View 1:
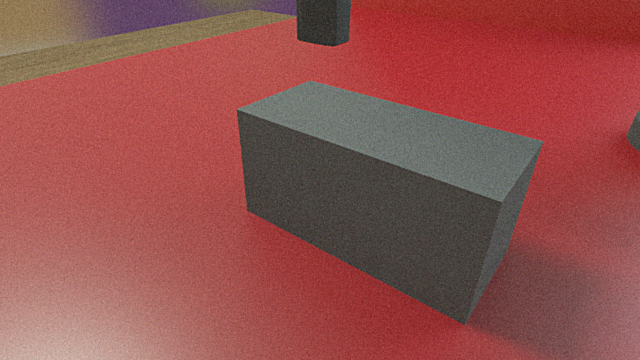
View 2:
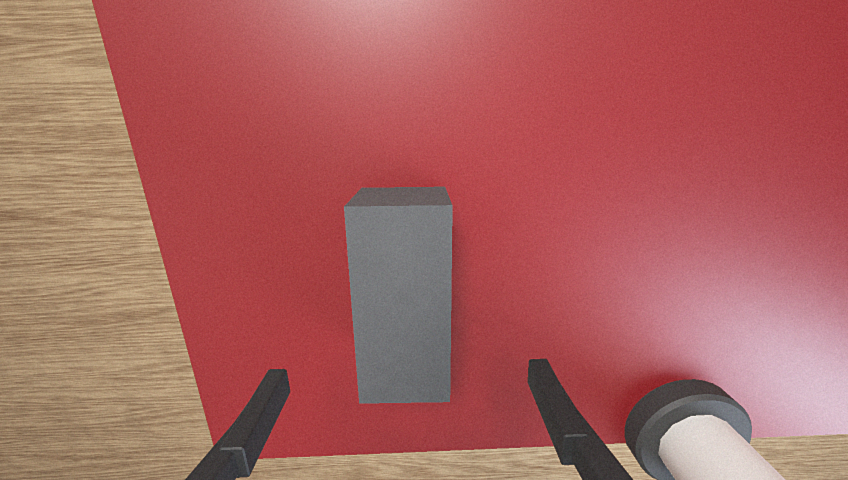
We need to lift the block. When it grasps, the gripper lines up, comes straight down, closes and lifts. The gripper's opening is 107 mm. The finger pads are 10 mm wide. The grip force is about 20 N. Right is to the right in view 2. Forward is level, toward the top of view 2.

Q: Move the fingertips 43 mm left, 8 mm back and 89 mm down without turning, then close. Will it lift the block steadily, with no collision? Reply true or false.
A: false

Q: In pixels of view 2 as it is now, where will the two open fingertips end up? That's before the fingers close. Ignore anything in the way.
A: [270, 304] and [427, 298]

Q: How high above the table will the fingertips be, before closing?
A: 16 mm

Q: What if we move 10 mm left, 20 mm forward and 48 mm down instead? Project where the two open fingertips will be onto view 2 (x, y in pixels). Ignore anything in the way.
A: [296, 292] and [489, 285]
